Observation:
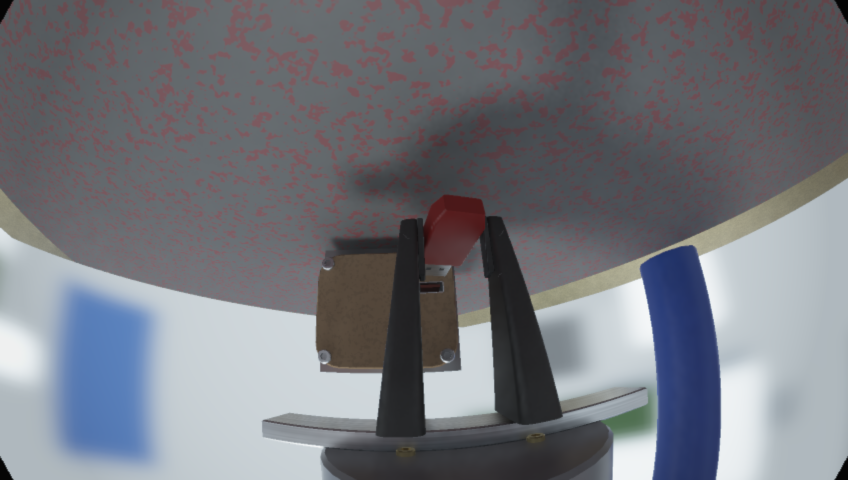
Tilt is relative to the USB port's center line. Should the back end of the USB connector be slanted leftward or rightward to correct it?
It should be slanted leftward.

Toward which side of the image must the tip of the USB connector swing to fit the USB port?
Right

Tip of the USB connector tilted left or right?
Left

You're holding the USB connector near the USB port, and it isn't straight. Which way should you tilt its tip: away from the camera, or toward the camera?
away

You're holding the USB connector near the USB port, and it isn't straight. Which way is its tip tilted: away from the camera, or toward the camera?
toward

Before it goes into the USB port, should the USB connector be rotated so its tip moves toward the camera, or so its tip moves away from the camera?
It should be rotated so its tip moves away from the camera.

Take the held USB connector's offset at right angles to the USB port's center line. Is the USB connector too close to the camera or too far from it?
Too far

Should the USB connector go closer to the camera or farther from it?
Closer
